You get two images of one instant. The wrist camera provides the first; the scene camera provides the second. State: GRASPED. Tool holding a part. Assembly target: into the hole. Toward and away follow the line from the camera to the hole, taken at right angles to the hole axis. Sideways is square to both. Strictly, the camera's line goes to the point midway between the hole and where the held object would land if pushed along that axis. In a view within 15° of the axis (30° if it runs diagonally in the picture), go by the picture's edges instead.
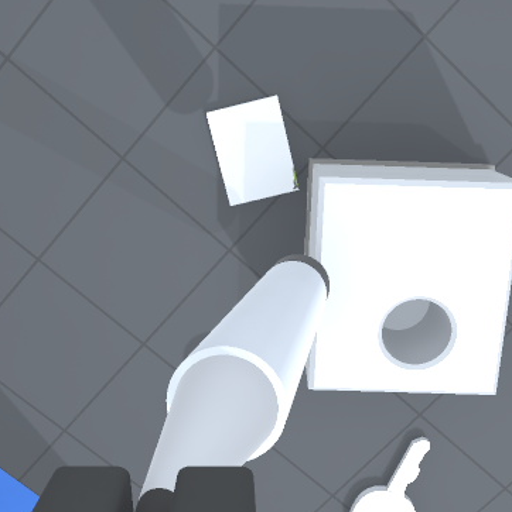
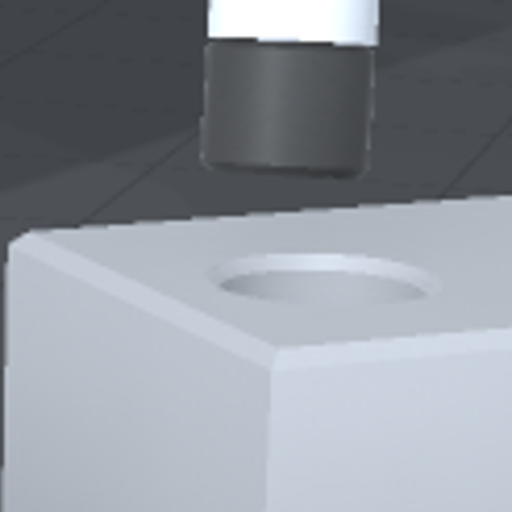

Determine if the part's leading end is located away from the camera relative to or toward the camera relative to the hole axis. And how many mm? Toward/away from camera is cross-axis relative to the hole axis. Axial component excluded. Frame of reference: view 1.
toward, 28.5 mm
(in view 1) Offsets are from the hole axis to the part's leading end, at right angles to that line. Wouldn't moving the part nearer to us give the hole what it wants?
No
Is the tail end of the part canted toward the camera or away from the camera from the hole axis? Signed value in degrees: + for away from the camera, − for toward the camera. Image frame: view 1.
-9
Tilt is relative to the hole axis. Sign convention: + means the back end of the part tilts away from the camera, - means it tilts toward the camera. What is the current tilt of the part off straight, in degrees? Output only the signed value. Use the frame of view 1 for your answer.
-9
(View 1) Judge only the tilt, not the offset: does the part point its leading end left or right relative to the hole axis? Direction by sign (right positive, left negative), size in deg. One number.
+5
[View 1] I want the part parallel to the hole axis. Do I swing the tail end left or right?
right
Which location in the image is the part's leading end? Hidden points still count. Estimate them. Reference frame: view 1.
(298, 284)
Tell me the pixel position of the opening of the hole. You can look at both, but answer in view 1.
(417, 333)
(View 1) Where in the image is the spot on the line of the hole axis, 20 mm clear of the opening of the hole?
(432, 359)
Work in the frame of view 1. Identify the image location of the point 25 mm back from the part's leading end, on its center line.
(288, 302)
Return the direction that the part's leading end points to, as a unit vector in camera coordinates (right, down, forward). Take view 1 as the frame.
[0.14, -0.18, 0.97]
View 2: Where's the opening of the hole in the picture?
(323, 278)
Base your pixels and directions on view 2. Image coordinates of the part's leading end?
(283, 174)
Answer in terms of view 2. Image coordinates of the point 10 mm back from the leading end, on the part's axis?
(289, 81)
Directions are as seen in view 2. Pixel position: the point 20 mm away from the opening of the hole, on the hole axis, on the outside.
(332, 81)
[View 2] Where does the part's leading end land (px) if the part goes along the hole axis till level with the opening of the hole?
(282, 199)
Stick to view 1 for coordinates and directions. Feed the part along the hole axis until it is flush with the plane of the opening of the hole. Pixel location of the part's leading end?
(298, 282)
